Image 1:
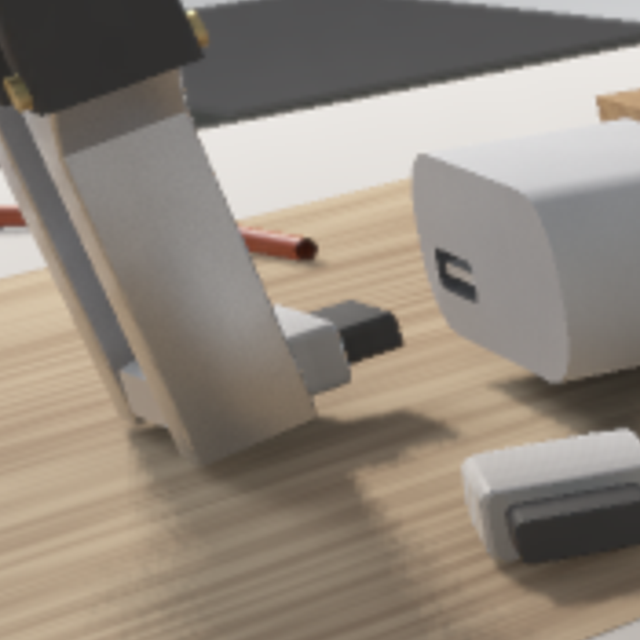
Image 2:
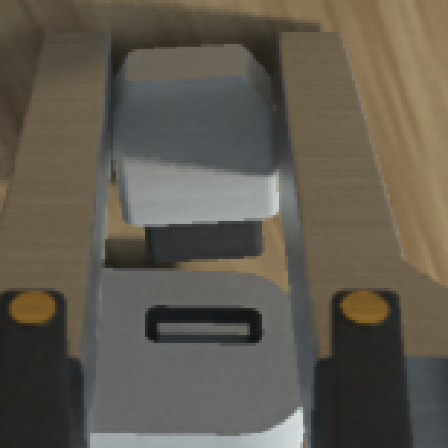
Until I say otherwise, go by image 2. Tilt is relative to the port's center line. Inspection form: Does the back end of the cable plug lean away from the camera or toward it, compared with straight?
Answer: The back end leans 6° away from the camera.
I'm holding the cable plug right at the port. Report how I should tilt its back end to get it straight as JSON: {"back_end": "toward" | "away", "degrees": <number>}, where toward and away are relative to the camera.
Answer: {"back_end": "toward", "degrees": 6}
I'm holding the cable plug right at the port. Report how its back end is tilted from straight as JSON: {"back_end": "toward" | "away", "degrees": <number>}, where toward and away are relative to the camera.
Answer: {"back_end": "away", "degrees": 6}
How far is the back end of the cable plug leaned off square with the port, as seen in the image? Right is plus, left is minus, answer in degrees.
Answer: -7°
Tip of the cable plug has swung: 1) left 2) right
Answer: 2
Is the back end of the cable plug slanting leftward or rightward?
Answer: It slants leftward.
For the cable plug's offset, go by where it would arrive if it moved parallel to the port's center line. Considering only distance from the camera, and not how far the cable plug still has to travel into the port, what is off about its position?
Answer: It is too far from the camera
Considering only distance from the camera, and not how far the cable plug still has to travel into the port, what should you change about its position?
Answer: Move it closer to the camera
